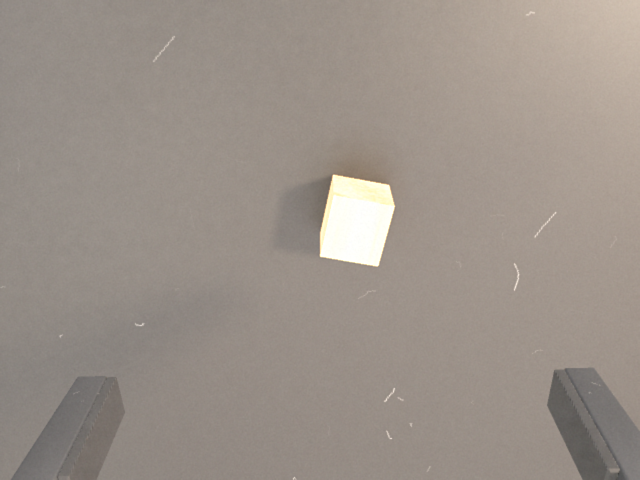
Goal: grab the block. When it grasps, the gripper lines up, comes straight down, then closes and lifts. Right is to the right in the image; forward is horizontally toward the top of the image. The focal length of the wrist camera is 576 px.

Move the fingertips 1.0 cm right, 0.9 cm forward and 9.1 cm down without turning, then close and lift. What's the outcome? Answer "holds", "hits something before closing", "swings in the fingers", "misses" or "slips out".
holds

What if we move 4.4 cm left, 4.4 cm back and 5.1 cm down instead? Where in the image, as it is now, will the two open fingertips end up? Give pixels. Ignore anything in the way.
[62, 387] and [353, 382]

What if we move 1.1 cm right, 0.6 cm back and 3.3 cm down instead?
[196, 333] and [545, 327]
